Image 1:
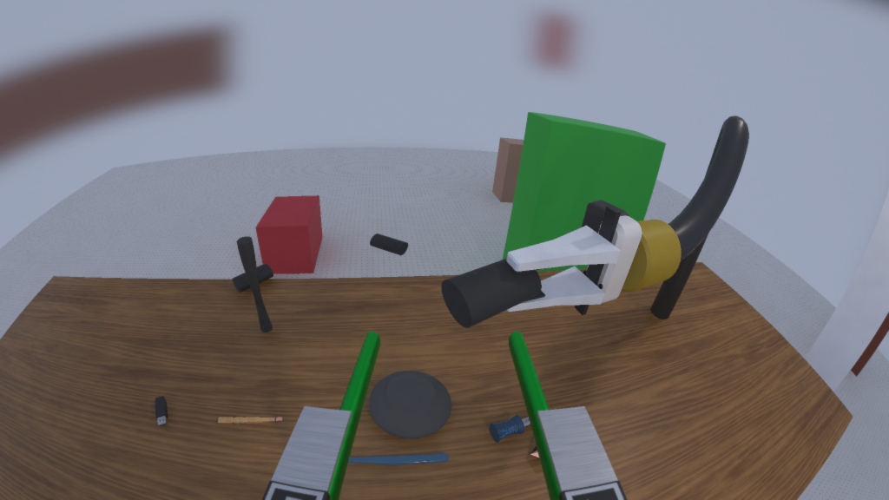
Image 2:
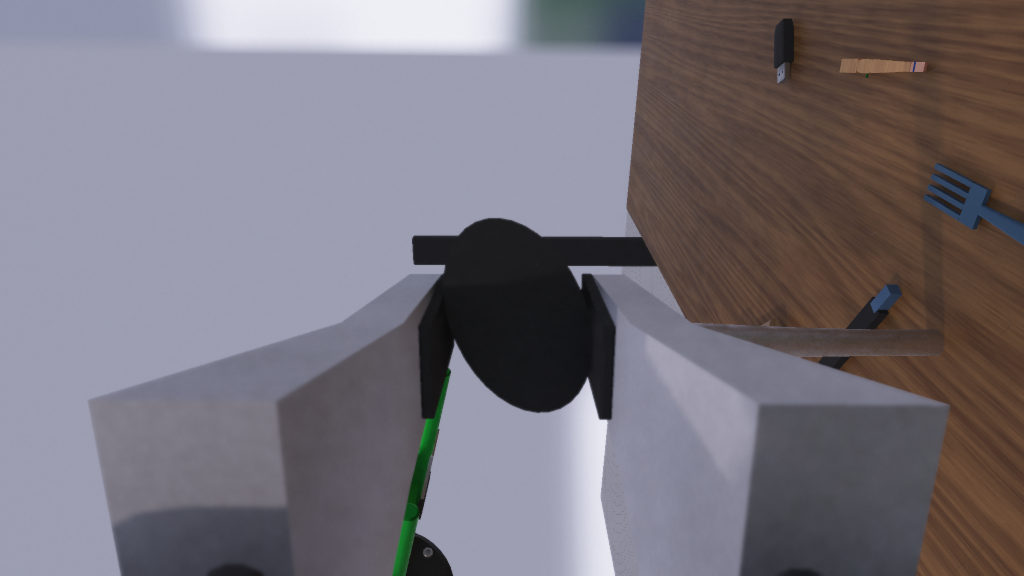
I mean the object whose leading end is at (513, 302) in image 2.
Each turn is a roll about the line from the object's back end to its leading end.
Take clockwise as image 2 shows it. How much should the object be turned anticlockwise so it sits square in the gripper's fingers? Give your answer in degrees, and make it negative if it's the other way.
-25
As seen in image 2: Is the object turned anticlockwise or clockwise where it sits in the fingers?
anticlockwise
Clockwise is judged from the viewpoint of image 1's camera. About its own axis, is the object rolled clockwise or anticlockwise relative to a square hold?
clockwise
